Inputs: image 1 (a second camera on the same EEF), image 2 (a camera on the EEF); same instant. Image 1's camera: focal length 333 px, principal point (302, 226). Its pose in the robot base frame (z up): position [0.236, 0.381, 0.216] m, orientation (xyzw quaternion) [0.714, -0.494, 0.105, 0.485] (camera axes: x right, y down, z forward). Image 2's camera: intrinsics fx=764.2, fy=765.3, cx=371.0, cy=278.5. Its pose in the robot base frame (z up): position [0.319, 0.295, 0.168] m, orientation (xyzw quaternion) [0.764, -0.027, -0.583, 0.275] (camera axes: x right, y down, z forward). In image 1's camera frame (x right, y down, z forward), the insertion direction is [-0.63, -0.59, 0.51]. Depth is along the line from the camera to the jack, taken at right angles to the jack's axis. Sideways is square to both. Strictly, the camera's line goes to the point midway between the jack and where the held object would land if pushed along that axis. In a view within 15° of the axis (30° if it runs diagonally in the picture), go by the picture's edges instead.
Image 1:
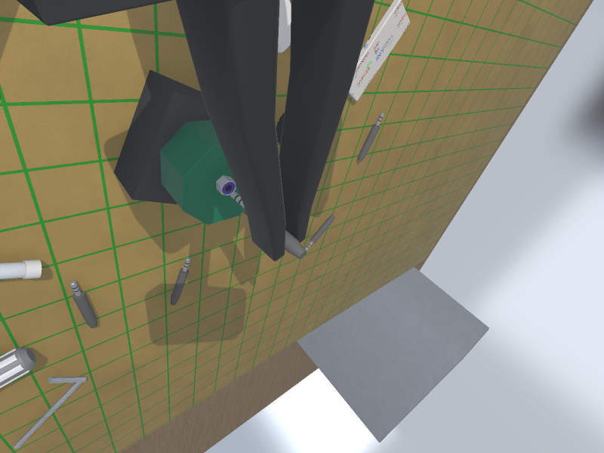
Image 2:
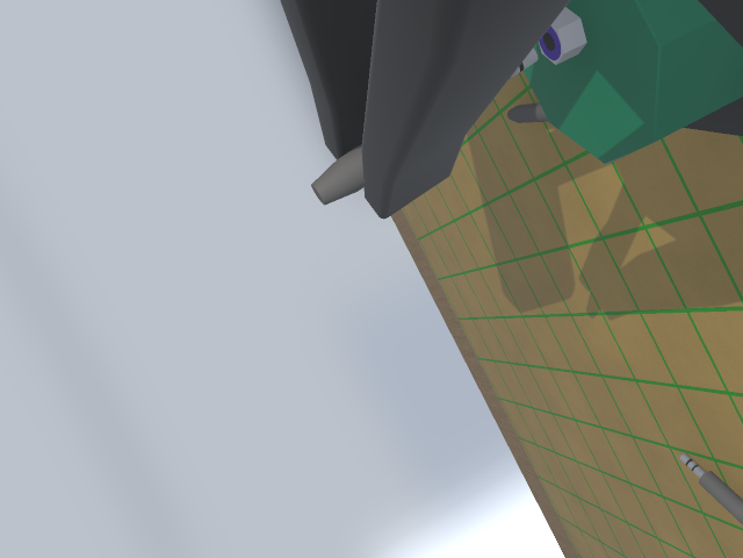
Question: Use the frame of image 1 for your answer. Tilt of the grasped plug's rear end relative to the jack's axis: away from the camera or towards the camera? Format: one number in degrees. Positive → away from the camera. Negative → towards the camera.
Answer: 6.1
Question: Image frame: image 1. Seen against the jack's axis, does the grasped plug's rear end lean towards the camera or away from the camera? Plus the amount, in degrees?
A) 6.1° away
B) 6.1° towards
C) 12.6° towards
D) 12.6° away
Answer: A
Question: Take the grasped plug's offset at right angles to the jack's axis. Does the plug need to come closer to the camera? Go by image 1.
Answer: Yes.
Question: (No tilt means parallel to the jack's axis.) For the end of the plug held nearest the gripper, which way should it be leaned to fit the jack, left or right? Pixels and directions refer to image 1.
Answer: left
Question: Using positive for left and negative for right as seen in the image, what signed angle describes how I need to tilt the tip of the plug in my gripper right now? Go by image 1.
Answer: -4.0°
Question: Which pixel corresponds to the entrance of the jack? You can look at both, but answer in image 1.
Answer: (228, 188)
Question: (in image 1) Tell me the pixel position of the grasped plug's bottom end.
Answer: (232, 193)
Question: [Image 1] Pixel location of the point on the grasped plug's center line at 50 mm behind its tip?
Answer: (296, 249)
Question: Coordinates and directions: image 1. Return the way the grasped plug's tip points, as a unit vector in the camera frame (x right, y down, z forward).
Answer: [-0.71, -0.58, 0.41]
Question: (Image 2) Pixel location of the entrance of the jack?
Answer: (549, 41)
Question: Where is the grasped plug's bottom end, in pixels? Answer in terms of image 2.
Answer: (534, 52)
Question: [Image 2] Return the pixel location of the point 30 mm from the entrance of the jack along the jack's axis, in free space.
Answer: (423, 101)
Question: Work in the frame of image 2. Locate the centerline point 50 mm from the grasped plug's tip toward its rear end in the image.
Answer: (336, 183)
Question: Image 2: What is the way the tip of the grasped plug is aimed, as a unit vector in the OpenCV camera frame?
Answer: [0.82, -0.56, 0.13]
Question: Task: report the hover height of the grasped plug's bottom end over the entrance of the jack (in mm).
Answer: 3.2 mm
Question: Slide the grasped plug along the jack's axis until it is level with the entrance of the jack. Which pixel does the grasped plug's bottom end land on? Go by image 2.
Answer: (547, 46)
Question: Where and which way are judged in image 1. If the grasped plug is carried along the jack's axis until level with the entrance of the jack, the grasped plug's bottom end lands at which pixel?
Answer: (229, 190)
